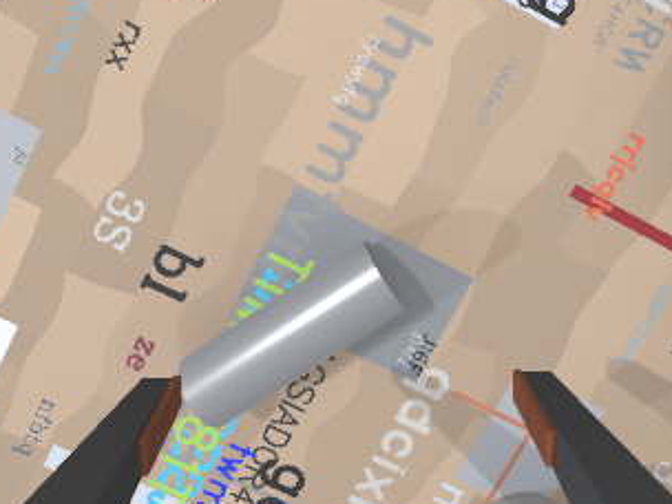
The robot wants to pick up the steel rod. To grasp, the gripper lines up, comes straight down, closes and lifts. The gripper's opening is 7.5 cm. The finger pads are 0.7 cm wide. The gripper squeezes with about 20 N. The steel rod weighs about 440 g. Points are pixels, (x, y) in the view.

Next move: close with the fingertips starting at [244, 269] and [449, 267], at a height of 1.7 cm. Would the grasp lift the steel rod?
No
